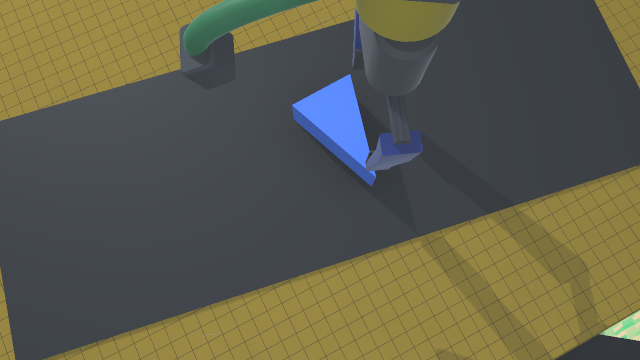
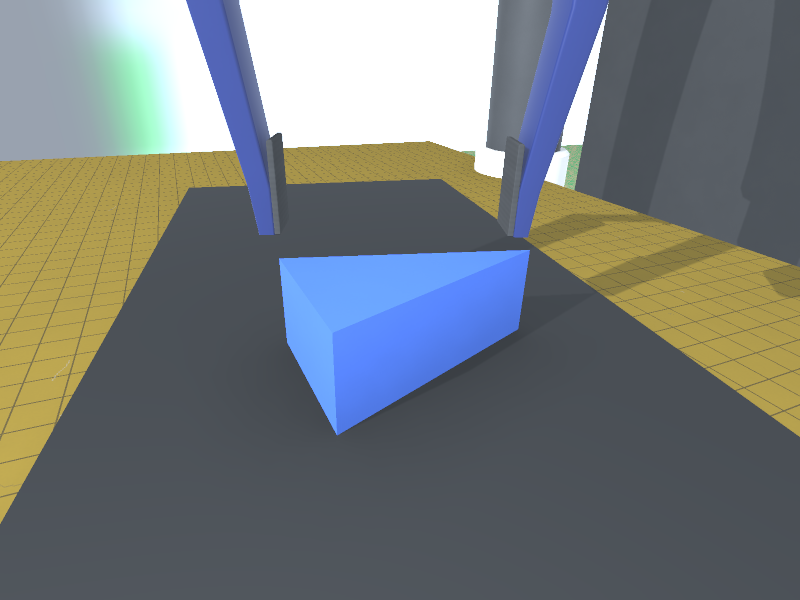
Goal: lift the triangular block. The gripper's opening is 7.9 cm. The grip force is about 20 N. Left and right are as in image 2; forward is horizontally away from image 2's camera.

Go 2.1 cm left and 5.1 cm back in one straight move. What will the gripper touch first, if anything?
Nothing
